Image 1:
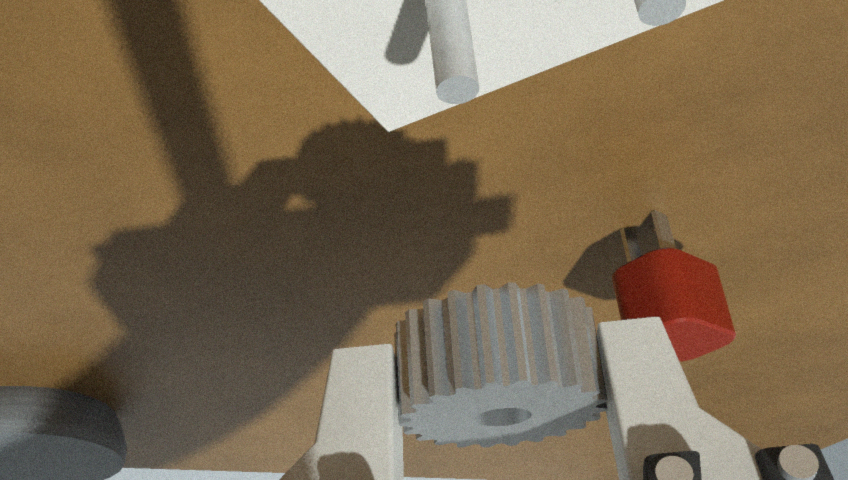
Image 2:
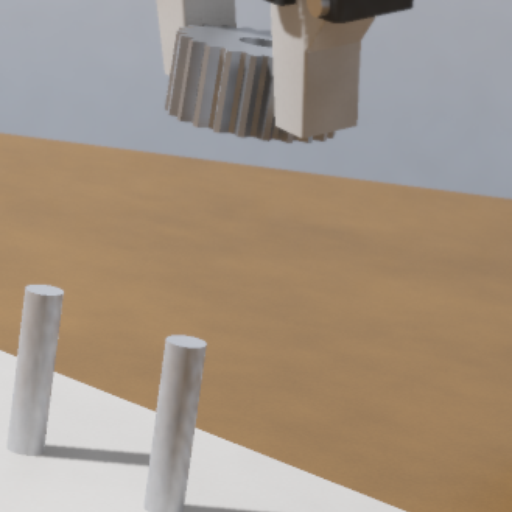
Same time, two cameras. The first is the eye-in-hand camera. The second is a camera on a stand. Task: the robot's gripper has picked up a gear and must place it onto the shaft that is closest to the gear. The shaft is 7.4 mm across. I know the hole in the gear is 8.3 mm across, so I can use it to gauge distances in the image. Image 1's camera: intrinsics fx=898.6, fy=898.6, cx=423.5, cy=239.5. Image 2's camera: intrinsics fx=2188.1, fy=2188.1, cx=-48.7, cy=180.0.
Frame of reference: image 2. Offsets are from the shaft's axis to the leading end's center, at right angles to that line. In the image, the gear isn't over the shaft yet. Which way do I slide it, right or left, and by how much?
Left, 5.8 mm
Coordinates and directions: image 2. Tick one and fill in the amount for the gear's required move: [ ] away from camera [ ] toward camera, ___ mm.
Toward camera, 4.3 mm
